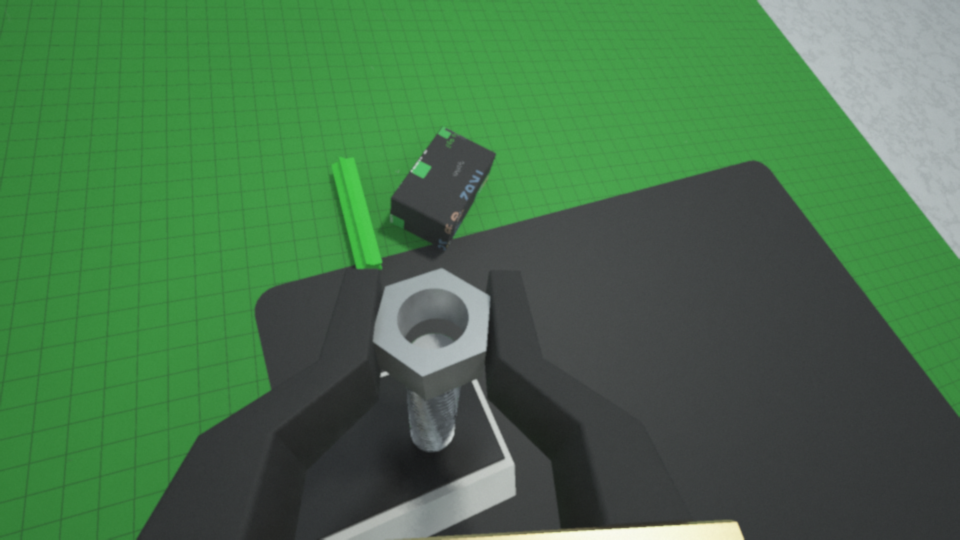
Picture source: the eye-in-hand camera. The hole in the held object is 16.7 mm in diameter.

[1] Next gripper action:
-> Swing the held object's back end 3° right, pivoting on its leading end. Move the held object 1.8 mm toward the camera. Then guide it straight on.

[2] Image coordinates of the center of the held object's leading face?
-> x=435, y=345

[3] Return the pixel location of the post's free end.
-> x=434, y=357

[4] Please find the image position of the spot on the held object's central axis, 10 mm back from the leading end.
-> x=433, y=325

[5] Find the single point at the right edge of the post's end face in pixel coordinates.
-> x=462, y=358

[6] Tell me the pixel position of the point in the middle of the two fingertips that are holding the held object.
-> x=434, y=296

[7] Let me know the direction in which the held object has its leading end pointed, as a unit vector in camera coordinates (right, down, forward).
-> [-0.05, 0.63, 0.77]

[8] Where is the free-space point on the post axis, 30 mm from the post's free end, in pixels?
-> x=436, y=288

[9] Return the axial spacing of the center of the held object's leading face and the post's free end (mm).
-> 3.2 mm

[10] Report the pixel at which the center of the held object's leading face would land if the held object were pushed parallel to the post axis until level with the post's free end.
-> x=435, y=351

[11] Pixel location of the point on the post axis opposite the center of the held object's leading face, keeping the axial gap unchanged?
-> x=434, y=351
